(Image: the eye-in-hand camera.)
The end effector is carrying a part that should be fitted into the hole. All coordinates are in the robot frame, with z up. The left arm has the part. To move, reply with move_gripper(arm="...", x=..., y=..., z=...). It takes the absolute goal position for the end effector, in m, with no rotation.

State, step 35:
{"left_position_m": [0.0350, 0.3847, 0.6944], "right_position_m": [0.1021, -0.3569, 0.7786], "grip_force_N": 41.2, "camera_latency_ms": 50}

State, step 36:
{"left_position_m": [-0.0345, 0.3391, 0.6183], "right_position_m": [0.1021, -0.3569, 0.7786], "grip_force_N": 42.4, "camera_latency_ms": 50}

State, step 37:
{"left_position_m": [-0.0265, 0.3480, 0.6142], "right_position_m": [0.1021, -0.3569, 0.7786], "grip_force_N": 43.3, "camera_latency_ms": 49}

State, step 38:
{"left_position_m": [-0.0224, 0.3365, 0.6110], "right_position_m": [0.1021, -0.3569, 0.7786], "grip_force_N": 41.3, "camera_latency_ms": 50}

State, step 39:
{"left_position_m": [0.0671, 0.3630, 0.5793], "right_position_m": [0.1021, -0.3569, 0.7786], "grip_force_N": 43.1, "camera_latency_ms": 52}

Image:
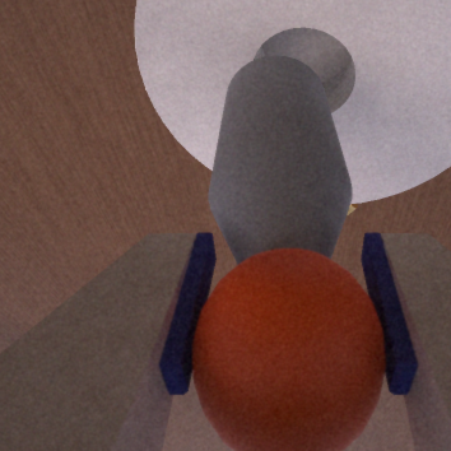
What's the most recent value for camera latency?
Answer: 52 ms
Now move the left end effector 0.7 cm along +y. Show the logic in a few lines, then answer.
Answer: Now at [0.0671, 0.3630, 0.5793]
Move by [0.0000, 0.0070, 0.0000]
x: 0.0671 + 0.0000 = 0.0671
y: 0.3630 + 0.0070 = 0.3700
z: 0.5793 + 0.0000 = 0.5793
Answer: move_gripper(arm="left", x=0.0671, y=0.3700, z=0.5793)
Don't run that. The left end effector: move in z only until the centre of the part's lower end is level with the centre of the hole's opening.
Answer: move_gripper(arm="left", x=0.0671, y=0.3630, z=0.5674)
